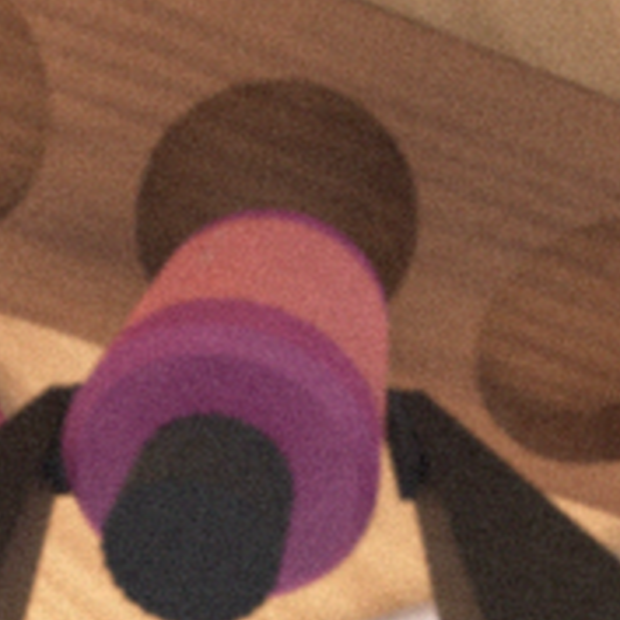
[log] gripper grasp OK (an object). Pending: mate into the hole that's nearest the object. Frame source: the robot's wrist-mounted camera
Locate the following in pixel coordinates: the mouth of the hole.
(275, 229)
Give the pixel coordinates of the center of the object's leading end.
(271, 320)
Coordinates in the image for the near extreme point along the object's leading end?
(273, 220)
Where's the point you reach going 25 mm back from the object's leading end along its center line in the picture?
(243, 400)
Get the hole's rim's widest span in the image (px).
285
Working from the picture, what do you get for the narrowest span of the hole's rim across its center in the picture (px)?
279
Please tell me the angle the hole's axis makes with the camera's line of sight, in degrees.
17
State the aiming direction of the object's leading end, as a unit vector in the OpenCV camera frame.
[0.16, -0.48, 0.86]
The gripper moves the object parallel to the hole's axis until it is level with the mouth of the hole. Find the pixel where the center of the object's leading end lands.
(271, 291)
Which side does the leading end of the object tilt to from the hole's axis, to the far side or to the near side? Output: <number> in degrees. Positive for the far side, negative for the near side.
1
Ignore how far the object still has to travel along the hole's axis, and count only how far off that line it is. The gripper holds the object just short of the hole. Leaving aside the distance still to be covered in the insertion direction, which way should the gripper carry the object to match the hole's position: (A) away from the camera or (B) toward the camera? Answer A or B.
B
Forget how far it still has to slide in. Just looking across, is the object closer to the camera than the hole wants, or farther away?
farther away
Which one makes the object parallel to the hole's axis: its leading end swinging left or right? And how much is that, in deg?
7° left
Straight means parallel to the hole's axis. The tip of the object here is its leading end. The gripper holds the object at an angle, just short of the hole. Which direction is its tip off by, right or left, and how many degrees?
Right, 7 degrees
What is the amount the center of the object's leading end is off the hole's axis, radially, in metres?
0.0092
